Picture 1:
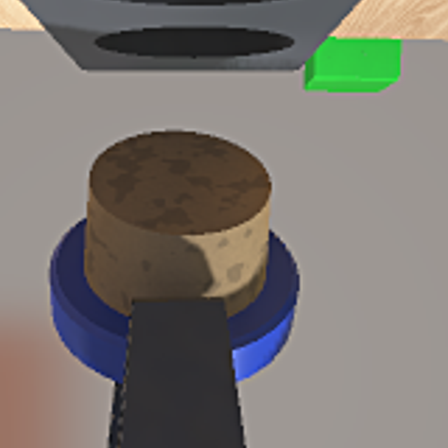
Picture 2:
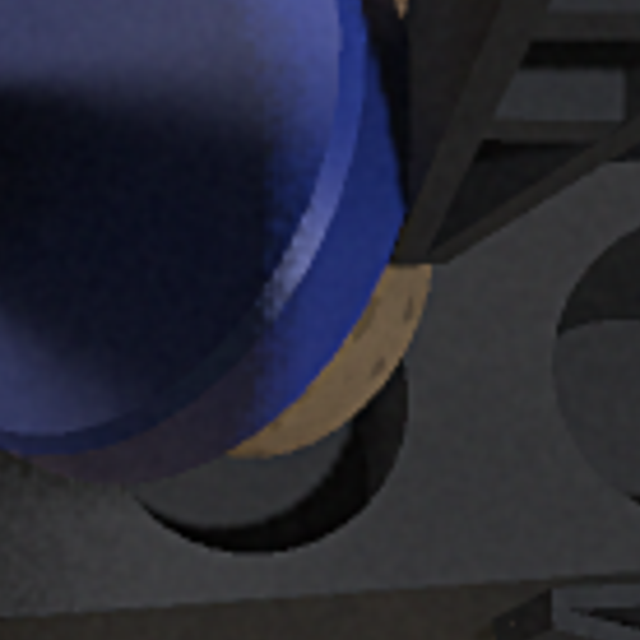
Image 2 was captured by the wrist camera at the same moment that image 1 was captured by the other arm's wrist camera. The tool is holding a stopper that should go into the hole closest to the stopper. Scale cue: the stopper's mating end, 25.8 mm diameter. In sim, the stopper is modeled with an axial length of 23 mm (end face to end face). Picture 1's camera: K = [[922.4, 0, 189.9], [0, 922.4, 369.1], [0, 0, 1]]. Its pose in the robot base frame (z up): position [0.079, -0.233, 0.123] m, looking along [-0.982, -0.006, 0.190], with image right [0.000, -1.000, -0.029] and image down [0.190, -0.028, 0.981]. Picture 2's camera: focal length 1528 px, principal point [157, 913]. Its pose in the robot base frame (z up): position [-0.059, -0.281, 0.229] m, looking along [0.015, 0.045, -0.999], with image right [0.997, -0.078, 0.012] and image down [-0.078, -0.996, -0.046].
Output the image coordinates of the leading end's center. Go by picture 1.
[180, 179]
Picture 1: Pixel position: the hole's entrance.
[194, 43]
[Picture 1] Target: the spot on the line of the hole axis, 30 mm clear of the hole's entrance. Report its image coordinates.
[194, 275]
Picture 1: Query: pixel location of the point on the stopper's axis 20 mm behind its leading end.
[173, 293]
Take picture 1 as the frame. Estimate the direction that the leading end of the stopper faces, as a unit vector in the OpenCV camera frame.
[0.06, -0.70, -0.71]
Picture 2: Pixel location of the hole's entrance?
[253, 399]
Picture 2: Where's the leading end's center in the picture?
[277, 288]
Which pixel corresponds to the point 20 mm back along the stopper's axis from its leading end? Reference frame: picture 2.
[115, 169]
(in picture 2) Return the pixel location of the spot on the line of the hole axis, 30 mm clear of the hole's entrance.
[289, 232]
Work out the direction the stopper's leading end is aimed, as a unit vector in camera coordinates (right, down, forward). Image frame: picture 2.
[0.56, 0.03, 0.83]
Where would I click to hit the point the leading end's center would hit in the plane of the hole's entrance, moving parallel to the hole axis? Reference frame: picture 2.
[257, 376]
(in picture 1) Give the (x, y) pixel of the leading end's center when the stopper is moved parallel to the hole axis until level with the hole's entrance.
[180, 43]
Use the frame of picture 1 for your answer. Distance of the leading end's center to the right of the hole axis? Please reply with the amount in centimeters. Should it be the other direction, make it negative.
-0.2
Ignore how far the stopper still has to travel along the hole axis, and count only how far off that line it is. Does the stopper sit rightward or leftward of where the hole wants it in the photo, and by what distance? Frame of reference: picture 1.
Leftward, 2 mm
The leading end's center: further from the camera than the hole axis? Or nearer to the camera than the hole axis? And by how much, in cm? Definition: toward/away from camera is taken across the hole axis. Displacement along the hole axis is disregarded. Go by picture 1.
nearer, 0.1 cm
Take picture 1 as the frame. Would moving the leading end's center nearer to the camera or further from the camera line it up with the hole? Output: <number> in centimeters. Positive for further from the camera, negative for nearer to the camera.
0.1
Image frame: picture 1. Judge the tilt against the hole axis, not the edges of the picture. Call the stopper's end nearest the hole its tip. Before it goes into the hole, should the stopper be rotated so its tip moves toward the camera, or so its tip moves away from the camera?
It should be rotated so its tip moves away from the camera.
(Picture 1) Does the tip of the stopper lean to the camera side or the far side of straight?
It leans to the camera side, by 35°.
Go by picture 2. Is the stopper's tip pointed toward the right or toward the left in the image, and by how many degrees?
Toward the right, 34°
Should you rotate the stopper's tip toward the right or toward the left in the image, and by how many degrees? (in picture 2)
Toward the left, 34°
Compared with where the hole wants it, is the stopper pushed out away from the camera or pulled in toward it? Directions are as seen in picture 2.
Pushed out
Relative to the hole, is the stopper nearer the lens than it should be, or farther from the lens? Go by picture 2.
Farther
